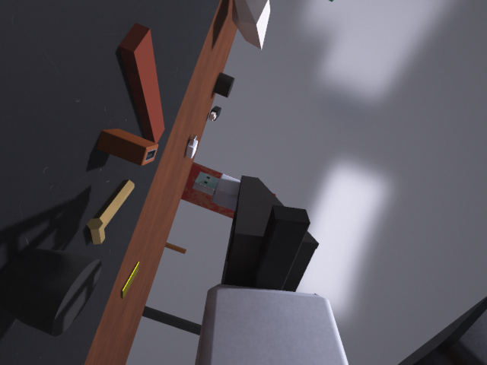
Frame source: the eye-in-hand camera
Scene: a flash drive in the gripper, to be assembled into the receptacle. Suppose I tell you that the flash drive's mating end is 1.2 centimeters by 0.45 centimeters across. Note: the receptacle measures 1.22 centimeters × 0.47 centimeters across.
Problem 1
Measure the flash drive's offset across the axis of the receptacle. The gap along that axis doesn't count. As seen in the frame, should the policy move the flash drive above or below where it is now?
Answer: Above
